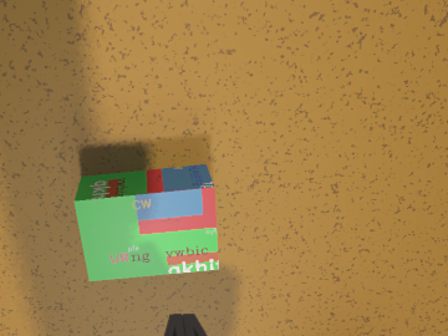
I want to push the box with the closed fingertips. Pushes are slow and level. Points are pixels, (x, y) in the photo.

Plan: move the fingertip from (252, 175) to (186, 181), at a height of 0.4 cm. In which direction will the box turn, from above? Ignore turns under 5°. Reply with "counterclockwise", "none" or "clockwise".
counterclockwise
